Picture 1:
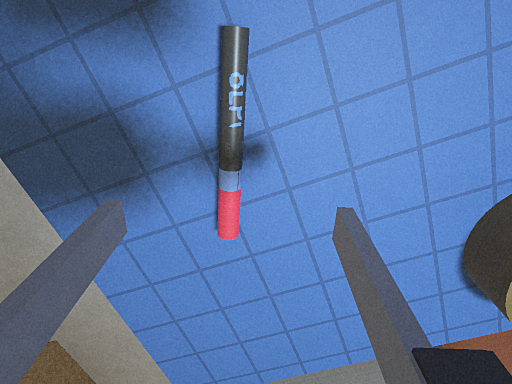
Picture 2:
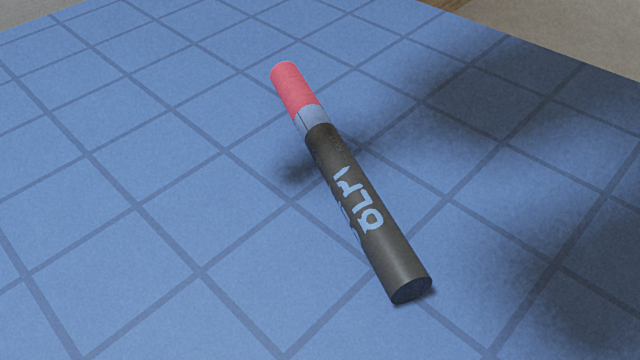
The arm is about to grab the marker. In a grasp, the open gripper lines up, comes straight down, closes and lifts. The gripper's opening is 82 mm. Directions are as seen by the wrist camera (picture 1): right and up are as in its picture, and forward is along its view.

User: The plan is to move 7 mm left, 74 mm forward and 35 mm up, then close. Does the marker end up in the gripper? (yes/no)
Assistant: no
